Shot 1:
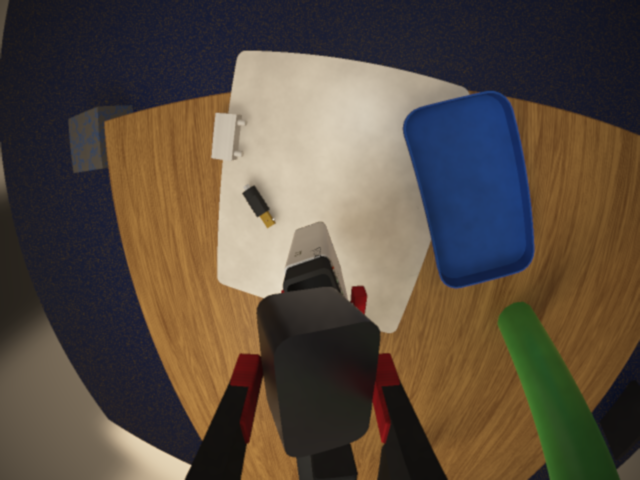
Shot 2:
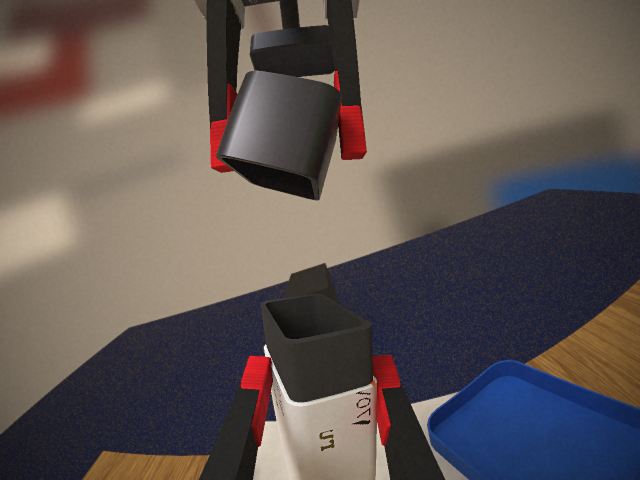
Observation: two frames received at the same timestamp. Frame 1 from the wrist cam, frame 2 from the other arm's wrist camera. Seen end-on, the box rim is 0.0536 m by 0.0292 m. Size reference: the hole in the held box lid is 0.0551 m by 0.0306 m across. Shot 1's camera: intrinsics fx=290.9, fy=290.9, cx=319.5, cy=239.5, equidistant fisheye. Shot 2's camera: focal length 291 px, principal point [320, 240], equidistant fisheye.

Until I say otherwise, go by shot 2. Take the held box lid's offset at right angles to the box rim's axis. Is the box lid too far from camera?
Yes

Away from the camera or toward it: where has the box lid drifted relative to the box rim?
Away from it

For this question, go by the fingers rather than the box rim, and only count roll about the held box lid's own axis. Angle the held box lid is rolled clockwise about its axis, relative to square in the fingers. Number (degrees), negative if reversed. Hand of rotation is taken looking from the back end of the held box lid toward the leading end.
-0.5

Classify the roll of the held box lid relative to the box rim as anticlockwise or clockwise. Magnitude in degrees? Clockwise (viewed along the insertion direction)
clockwise, 19.9 degrees

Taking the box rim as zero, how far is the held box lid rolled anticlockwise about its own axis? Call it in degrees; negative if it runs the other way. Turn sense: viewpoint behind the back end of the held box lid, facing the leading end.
-19.9

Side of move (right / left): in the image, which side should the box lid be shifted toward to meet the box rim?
Right

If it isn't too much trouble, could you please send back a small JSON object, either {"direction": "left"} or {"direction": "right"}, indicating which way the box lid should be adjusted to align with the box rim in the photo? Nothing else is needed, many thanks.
{"direction": "right"}

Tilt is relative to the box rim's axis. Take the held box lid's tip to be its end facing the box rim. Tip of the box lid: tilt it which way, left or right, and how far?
19.9° to the right

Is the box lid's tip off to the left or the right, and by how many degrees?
The left, 19.9°

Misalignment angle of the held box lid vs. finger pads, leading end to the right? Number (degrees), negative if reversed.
-19.6
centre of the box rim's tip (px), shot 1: [320, 313]
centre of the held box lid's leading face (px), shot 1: [301, 353]
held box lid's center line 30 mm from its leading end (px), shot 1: [328, 398]
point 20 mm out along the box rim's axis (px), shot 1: [320, 332]
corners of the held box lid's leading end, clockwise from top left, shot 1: [254, 295], [341, 284], [338, 393], [268, 409]
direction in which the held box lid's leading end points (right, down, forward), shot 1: [-0.35, -0.21, 0.91]
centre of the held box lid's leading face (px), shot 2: [276, 182]
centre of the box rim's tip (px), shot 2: [306, 312]
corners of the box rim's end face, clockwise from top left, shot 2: [259, 301], [320, 292], [376, 326], [284, 345]
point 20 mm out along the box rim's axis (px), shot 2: [302, 260]
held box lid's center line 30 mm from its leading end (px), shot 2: [296, 114]
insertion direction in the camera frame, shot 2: [0.08, 1.00, 0.06]
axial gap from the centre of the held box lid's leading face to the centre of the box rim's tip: 50.6 mm
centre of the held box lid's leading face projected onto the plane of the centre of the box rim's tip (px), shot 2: [287, 307]
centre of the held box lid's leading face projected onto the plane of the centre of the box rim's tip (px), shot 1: [305, 299]
